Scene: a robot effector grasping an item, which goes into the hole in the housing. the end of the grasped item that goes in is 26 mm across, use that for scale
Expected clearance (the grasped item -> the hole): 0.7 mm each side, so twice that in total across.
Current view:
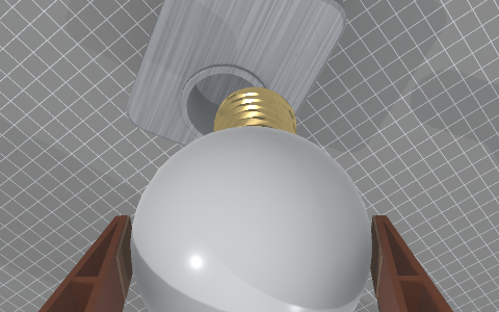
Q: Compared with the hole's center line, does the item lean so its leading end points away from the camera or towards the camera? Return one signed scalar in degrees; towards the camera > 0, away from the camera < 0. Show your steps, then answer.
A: If it were straight, the item would be seen about 30° from end-on
It's seen about 30° from end-on
Its tail end leans 30 - 30 = 0°
Answer: 0
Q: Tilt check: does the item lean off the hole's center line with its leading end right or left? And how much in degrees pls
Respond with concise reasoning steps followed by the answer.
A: Leading end at (255, 121)
50 mm back along its center line: (253, 221)
If it were straight, that would be at (252, 221)
The difference has a component of 1.0 px right
At about 3.88 px/mm, that's 1.0 / 3.88 = 0.3 mm
Its tail end leans asin(0.3 / 50) = 0° that way
Answer: 0°
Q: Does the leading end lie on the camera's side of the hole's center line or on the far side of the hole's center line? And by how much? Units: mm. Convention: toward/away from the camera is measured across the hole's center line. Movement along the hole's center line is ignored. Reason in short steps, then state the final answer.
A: Leading end at (255, 121), hole at (225, 109)
Gap along the axis ≈ 24.1 mm
Pushed straight in, it lands at (256, 85)
Its miss has a component of 26.2 px towards the camera
Scale that way ≈ 2.58 px/mm
Offset = 26.2 / 2.58 = 10.2 mm
Answer: 10.2 mm to the camera's side
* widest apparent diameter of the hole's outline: 78 px
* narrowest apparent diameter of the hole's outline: 68 px
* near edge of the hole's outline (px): (227, 73)
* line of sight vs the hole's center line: 30°
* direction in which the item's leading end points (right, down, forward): [-0.03, -0.65, 0.76]
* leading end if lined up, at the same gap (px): (221, 146)
